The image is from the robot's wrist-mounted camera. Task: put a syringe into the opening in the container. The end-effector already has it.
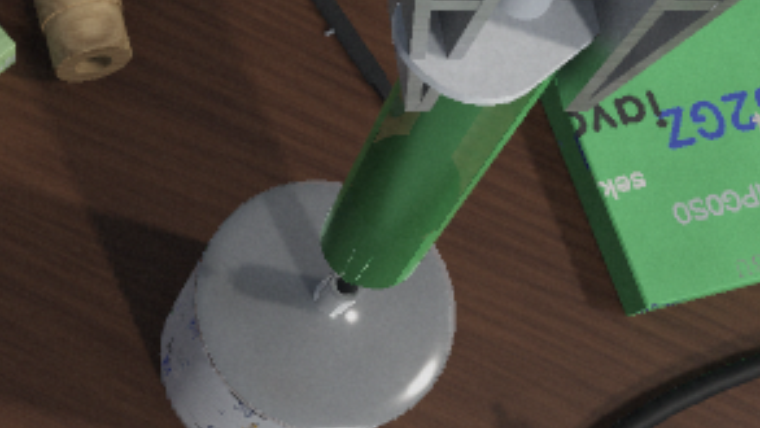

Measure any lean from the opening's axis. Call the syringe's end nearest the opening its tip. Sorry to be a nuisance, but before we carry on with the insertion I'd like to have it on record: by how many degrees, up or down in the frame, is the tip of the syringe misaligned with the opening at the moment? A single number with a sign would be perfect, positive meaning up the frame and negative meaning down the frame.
-10°
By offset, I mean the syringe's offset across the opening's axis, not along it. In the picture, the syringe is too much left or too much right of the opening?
Too much left
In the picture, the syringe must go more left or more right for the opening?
More right
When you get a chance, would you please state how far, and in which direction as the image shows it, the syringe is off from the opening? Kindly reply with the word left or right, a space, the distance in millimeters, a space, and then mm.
left 1 mm
